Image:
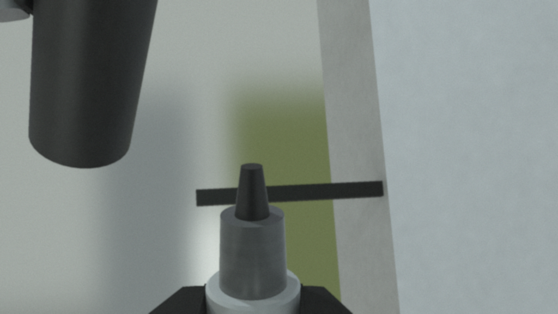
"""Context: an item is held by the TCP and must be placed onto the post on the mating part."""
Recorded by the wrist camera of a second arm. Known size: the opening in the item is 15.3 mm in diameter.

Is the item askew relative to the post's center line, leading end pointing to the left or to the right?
left
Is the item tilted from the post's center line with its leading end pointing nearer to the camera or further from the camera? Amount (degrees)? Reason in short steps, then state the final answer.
If it were straight, the item would be seen about 77° from end-on
It's seen about 51° from end-on
Its tail end leans 77 - 51 = 26° nearer to the camera, so its leading end points further from the camera
Final answer: 26° further
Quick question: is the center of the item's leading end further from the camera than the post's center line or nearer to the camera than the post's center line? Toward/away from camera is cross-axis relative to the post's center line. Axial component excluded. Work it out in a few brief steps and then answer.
Leading end at (81, 137), post at (251, 166)
Gap along the axis ≈ 5.1 mm
Pushed straight on, it lands at (83, 163)
Its miss has a component of 12.7 px further from the camera
Scale that way ≈ 1.5 px/mm
Offset = 12.7 / 1.5 = 8.5 mm
Final answer: further
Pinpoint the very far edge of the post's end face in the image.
(249, 163)
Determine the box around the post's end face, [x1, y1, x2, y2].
[240, 163, 262, 169]
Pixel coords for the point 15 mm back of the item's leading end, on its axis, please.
(89, 69)
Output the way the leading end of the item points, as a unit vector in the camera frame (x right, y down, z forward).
[-0.32, 0.74, 0.60]
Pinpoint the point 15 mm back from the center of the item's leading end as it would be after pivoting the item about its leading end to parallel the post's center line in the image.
(72, 55)
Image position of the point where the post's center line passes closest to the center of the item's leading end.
(251, 139)
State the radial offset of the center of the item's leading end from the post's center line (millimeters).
32.0
